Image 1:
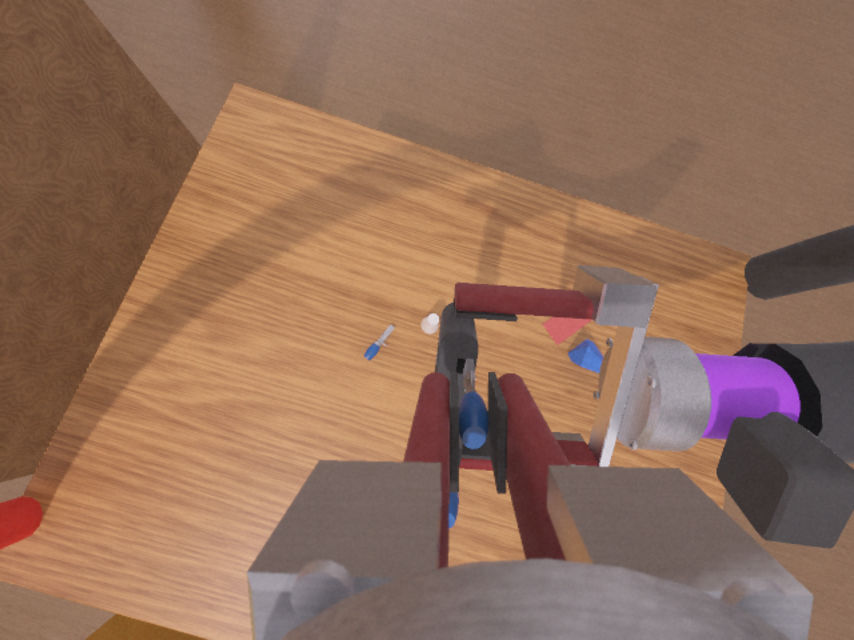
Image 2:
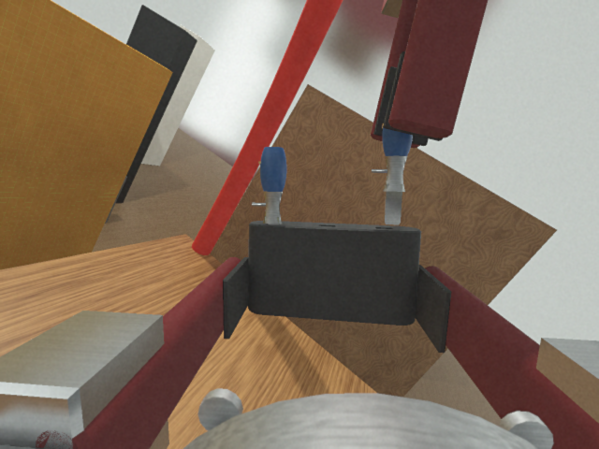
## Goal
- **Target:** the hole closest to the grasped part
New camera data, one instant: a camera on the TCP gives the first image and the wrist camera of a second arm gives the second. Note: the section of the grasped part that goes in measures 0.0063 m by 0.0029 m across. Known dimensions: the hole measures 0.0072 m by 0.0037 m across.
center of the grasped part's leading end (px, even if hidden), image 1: (468, 364)
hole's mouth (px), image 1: (461, 366)
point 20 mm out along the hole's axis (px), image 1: (462, 391)
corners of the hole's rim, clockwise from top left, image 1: (457, 358), (466, 359), (464, 374), (455, 373)
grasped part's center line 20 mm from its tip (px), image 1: (470, 389)
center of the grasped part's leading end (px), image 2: (391, 224)
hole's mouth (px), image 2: (384, 228)
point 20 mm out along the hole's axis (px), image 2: (386, 181)
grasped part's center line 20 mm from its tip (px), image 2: (394, 176)
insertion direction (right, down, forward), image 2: [-0.03, 1.00, 0.09]
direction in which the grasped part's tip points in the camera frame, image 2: [-0.03, 1.00, 0.09]
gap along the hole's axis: 0.22 cm
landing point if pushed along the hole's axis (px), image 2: (391, 229)
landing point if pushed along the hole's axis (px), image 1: (467, 361)
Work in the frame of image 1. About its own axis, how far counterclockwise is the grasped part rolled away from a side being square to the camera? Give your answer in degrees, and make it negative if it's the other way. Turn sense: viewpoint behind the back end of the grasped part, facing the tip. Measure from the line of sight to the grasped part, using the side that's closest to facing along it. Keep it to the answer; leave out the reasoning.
-18.9
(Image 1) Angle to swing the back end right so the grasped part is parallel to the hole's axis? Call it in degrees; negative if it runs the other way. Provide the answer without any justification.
0.0
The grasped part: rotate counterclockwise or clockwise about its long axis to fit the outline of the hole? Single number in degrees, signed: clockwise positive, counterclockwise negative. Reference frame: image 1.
-6.8
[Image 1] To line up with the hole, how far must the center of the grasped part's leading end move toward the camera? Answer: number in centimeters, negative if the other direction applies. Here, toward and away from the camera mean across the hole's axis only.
-0.20
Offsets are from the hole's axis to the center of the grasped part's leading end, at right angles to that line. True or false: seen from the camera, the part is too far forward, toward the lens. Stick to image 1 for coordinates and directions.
True
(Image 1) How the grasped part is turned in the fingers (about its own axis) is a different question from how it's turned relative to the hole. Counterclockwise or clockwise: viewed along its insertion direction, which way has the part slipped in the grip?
It has slipped clockwise in the grip.
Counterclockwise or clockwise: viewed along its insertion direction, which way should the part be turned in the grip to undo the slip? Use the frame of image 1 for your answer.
It should be turned counterclockwise in the grip.
